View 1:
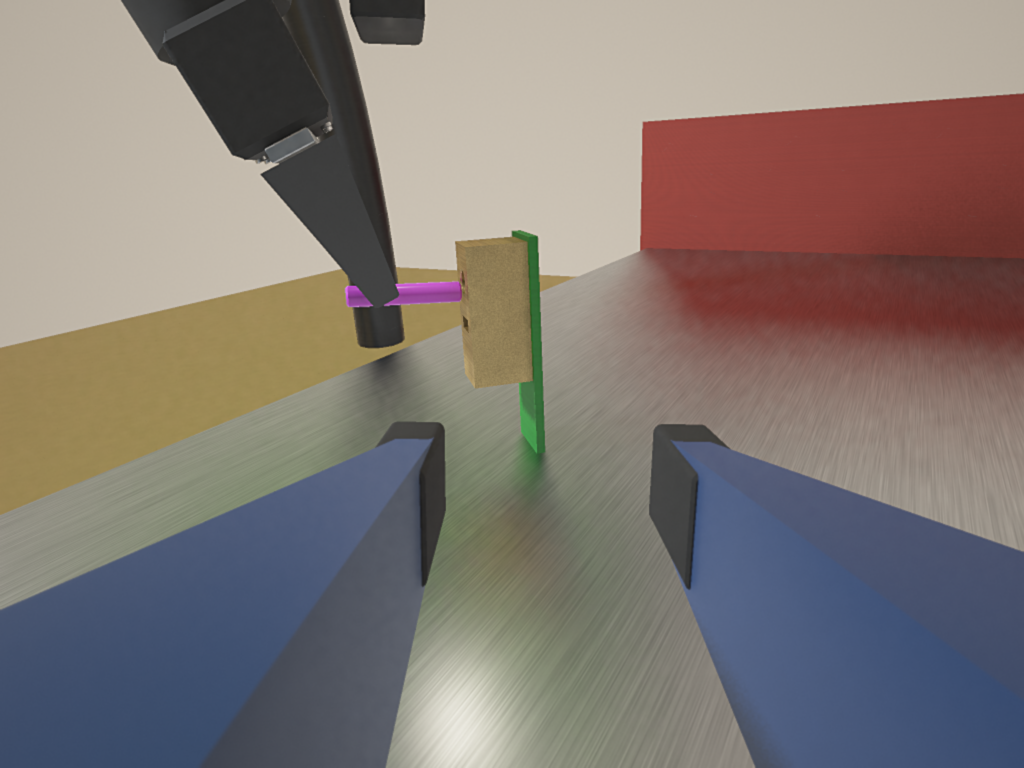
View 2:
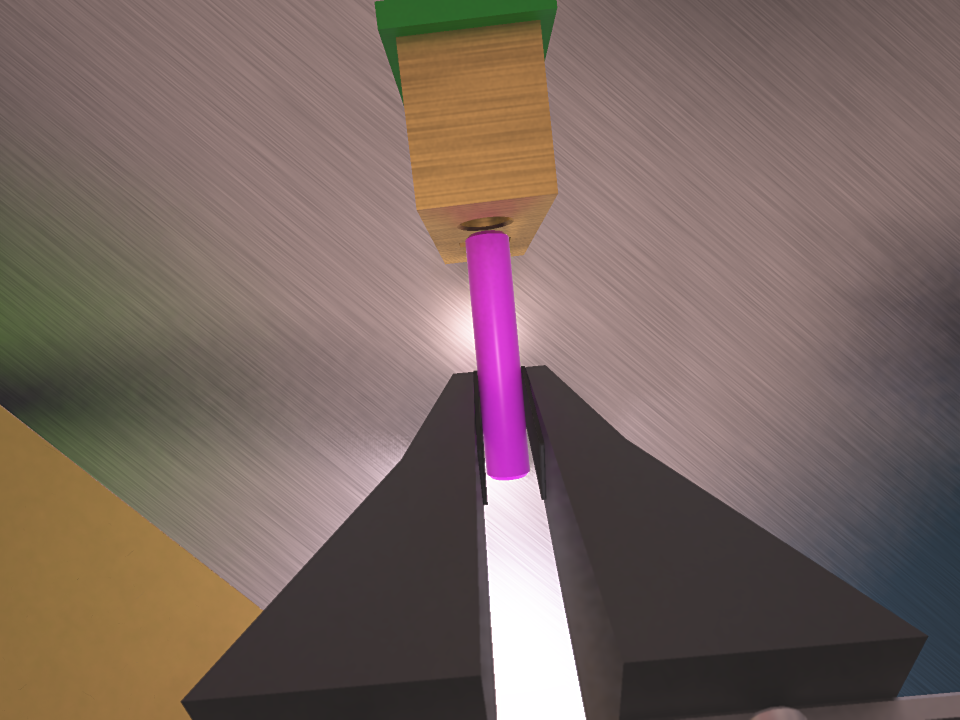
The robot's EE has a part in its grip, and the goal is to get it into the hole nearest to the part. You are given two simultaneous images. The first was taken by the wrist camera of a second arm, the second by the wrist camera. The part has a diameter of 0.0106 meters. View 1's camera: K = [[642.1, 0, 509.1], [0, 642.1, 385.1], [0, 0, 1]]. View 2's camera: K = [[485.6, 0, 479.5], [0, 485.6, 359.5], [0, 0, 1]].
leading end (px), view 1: [460, 291]
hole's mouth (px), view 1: [462, 281]
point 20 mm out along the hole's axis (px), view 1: [424, 285]
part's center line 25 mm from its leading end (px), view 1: [412, 293]
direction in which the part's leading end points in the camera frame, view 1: [0.97, -0.08, 0.23]
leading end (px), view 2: [486, 235]
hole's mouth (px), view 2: [485, 224]
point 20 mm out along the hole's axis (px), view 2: [495, 310]
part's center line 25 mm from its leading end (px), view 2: [496, 337]
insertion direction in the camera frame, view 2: [-0.11, -0.99, -0.06]
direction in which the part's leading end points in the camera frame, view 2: [-0.09, -1.00, -0.01]
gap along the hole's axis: 1.5 mm
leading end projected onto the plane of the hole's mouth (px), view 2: [485, 228]
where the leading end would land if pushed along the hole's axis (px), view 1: [463, 291]
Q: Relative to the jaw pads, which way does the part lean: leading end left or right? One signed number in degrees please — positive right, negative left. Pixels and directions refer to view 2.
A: 0
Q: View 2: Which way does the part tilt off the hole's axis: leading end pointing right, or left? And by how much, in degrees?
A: right, 1°
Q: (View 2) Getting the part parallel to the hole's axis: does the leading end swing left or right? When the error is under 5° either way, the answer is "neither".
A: neither
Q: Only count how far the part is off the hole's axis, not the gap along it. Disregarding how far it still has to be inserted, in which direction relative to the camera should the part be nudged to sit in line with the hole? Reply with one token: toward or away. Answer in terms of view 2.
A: toward
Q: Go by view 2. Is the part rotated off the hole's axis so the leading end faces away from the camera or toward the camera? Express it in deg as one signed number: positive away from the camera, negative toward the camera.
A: 3
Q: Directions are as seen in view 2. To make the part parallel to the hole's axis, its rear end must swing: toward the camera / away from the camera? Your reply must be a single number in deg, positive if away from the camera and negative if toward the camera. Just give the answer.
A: 3
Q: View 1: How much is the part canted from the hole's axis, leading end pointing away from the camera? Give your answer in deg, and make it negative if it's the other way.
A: -1
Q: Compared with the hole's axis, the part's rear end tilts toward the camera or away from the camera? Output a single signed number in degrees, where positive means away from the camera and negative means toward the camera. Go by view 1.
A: 1
